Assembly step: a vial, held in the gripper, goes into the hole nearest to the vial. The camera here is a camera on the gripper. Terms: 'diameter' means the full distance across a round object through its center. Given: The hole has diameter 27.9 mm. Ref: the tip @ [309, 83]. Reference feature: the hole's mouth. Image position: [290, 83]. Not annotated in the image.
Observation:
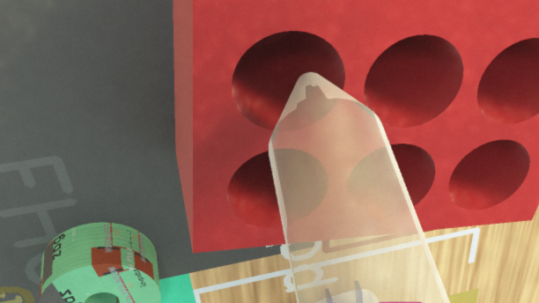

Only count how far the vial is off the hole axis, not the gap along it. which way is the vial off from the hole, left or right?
right
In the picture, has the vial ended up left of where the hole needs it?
No
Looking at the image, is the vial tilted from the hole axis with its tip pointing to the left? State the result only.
no
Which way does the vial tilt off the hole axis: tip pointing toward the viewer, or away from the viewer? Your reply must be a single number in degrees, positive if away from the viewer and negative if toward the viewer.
-3
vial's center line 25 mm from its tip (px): [329, 151]
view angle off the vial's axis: 37 degrees
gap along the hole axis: 1.8 mm
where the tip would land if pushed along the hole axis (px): [308, 79]
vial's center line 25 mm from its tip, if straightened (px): [337, 142]
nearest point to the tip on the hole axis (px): [291, 87]
